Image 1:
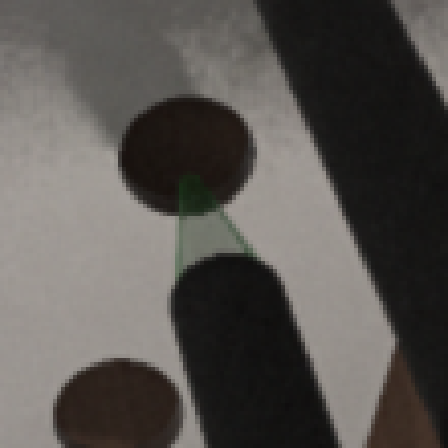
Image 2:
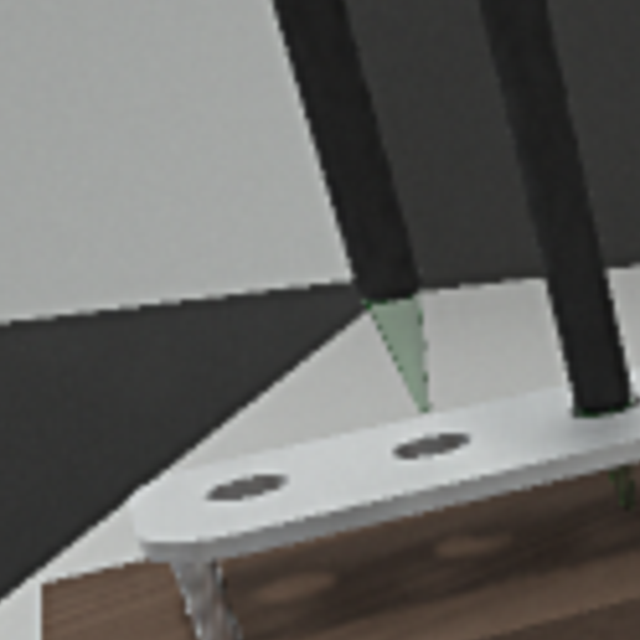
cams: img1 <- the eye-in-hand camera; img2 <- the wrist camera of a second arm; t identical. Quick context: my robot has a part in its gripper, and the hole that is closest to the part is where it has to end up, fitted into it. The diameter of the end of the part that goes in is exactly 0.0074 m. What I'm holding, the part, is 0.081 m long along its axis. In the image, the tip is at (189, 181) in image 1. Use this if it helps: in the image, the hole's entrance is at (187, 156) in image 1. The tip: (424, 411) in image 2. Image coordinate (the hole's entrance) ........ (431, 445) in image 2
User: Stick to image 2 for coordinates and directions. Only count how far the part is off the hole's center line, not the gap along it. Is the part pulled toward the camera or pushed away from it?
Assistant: pushed
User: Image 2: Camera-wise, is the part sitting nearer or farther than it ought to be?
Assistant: farther
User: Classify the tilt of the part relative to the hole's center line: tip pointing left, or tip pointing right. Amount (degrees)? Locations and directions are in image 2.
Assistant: 0.0°
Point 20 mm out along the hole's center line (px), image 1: (233, 305)
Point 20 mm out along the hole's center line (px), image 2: (389, 295)
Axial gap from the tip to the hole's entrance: 4.5 mm
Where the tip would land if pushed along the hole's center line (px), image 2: (434, 444)
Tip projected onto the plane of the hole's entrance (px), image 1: (180, 151)
